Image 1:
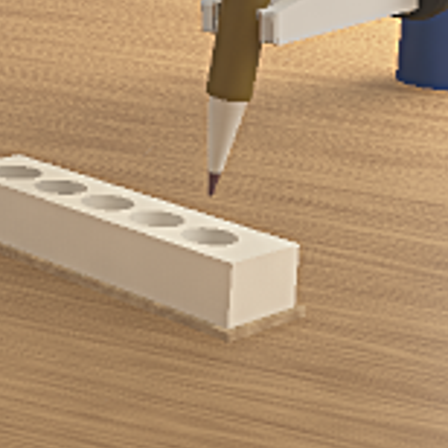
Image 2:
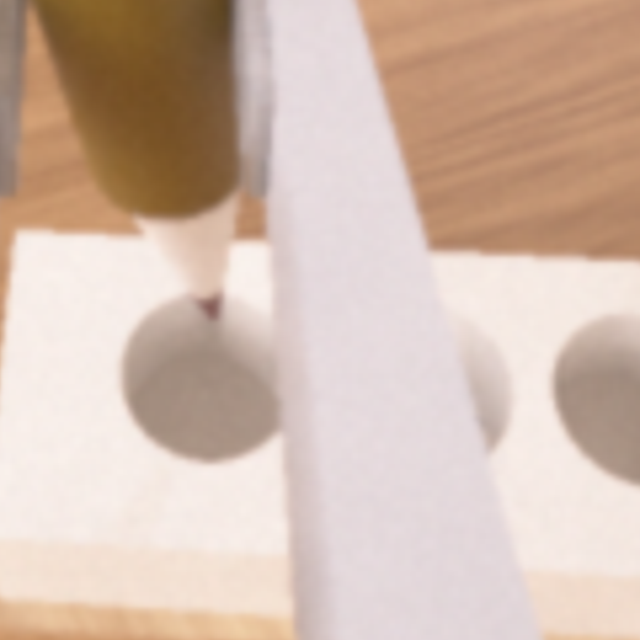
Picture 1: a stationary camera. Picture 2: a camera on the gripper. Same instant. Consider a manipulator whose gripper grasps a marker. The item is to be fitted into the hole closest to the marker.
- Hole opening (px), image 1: (209, 236)
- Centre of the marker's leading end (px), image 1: (210, 196)
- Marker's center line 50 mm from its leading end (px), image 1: (231, 78)
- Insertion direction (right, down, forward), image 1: [-0.05, 0.99, 0.15]
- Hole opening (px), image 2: (208, 374)
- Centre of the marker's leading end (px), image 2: (214, 314)
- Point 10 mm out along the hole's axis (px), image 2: (209, 343)
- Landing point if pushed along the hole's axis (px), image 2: (210, 367)
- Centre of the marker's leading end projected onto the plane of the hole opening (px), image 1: (207, 236)

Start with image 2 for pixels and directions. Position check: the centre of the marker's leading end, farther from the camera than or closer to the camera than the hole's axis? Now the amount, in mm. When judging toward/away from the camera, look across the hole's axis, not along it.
Farther, 1.0 mm

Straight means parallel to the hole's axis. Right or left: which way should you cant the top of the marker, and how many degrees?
Right, 8 degrees

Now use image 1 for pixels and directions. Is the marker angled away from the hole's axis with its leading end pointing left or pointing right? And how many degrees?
Left, 6°

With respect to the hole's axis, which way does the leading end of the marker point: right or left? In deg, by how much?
Left, 6°
